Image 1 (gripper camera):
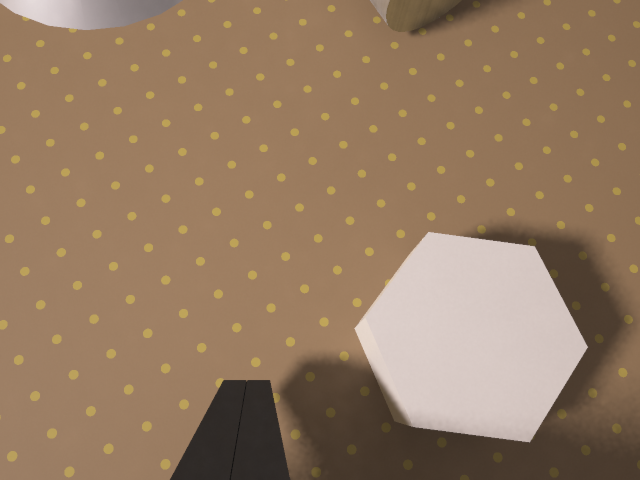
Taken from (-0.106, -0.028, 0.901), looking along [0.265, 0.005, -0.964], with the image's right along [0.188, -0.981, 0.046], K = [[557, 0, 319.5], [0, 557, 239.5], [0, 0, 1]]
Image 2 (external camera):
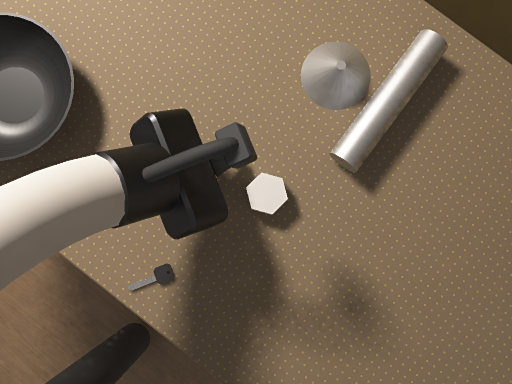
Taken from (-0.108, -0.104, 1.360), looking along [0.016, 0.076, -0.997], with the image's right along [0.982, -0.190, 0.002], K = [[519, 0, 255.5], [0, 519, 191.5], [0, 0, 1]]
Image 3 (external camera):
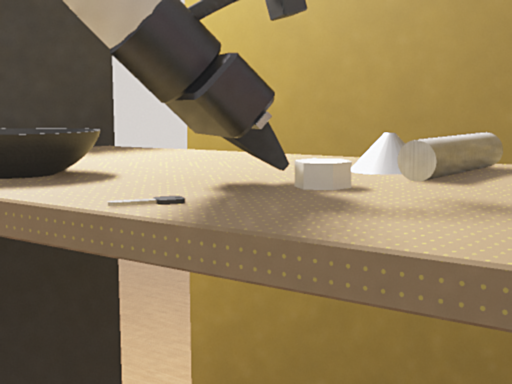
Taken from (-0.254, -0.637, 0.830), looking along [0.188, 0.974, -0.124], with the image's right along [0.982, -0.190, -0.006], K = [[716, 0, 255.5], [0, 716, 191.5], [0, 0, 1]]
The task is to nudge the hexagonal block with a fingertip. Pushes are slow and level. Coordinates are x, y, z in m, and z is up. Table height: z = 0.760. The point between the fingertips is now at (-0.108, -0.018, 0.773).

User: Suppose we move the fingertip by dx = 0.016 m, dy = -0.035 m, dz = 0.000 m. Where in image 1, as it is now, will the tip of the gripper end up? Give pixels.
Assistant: (415, 350)

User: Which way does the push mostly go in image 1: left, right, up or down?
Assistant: right

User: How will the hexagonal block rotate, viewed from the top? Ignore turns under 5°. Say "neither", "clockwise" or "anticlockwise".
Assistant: neither

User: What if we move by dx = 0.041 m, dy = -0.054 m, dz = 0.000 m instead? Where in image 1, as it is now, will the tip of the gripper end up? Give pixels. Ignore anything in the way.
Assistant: (505, 260)

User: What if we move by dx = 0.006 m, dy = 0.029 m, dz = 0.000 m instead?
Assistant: (124, 339)
